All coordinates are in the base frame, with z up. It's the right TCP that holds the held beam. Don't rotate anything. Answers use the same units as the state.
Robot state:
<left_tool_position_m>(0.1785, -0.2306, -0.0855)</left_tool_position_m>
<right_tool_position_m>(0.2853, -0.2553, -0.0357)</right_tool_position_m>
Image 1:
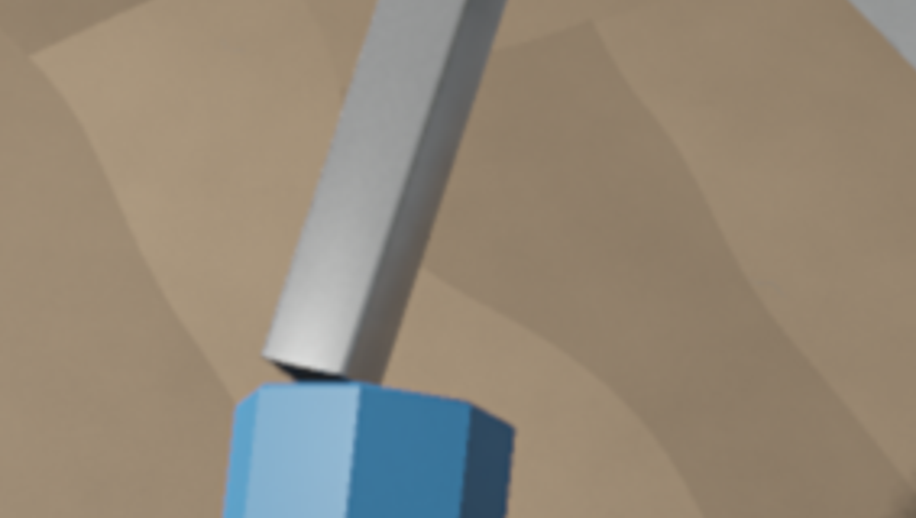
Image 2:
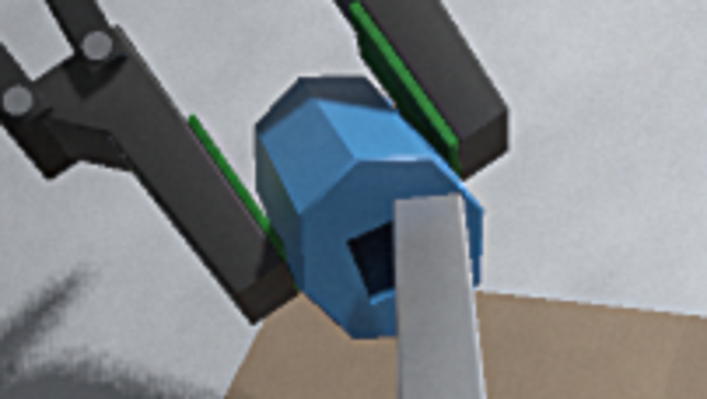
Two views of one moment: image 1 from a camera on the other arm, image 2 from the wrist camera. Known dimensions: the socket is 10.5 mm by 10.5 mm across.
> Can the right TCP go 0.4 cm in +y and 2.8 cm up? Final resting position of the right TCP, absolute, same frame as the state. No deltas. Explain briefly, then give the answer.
Now at (0.2853, -0.2553, -0.0357)
Move by (0.0000, 0.0040, 0.0280)
x: 0.2853 + 0.0000 = 0.2853
y: -0.2553 + 0.0040 = -0.2513
z: -0.0357 + 0.0280 = -0.0077
So: (0.2853, -0.2513, -0.0077)
